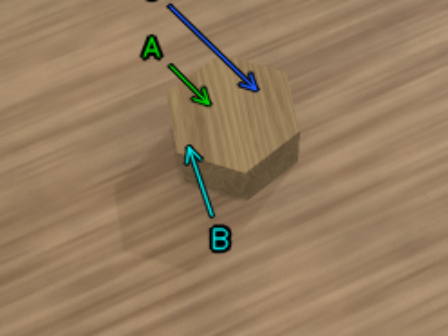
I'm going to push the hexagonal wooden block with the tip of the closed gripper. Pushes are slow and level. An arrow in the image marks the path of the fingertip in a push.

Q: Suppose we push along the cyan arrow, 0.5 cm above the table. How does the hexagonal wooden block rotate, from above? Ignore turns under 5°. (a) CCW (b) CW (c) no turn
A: b
